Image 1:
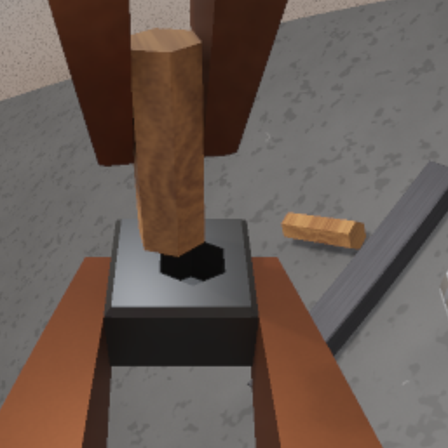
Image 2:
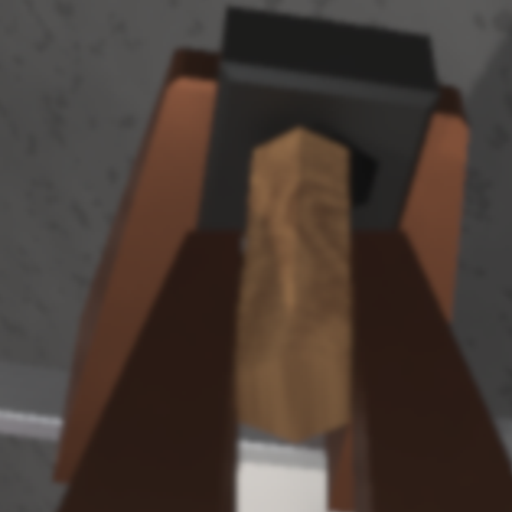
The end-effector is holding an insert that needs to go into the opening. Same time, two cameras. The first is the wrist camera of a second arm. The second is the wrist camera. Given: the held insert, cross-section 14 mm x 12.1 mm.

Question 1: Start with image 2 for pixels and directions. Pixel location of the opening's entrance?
(327, 176)
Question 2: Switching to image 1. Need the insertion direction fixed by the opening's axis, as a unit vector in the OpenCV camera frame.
[0.00, 0.77, 0.64]
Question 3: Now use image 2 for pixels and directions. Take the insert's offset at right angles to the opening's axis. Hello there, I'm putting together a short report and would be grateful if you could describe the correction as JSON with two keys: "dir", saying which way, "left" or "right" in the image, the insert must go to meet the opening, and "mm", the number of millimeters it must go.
{"dir": "right", "mm": 3.5}
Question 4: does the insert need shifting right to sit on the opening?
yes
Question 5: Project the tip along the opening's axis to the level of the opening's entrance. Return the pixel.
(301, 154)
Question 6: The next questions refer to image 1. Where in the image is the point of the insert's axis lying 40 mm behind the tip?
(162, 45)
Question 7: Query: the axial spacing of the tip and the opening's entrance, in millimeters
3.8 mm
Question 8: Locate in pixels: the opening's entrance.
(192, 260)
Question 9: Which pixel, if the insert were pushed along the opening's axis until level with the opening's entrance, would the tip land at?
(171, 250)
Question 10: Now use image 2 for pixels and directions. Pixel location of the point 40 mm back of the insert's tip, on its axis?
(293, 392)
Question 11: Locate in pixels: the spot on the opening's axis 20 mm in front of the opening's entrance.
(330, 278)
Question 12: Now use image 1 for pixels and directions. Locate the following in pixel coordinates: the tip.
(171, 235)
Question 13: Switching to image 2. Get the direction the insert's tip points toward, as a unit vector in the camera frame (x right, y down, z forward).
[0.03, -0.61, 0.79]
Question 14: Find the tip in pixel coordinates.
(301, 172)
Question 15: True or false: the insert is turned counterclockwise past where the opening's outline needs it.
True
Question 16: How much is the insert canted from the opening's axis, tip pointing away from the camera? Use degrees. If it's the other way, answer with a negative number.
3
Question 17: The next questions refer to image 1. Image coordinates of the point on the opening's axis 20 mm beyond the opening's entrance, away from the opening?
(193, 177)
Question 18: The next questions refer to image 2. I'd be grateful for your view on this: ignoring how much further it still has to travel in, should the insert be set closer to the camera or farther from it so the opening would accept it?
farther
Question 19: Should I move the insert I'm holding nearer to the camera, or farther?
I should move it farther.
